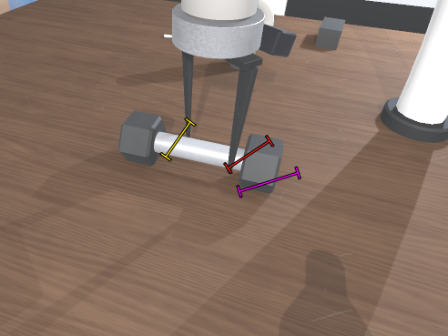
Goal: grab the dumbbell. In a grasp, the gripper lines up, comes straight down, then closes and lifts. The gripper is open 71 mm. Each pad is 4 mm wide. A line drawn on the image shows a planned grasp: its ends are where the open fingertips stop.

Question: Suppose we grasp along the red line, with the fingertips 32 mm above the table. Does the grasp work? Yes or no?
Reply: No
